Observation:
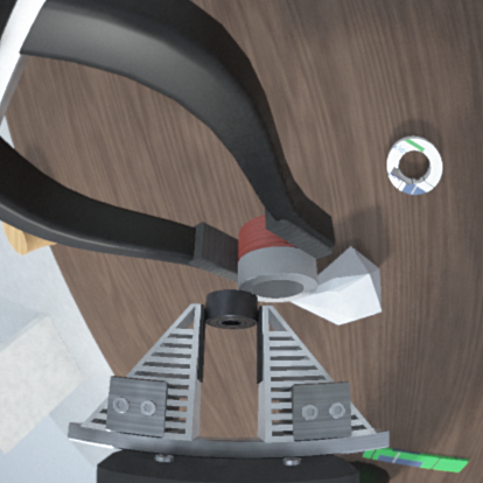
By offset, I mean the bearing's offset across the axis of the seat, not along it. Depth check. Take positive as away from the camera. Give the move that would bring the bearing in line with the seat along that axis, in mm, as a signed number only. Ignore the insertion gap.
+2.7

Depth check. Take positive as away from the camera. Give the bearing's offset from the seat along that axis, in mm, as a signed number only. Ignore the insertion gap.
-2.7

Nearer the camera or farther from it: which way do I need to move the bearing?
Farther from it.

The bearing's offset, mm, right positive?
-16.3 mm
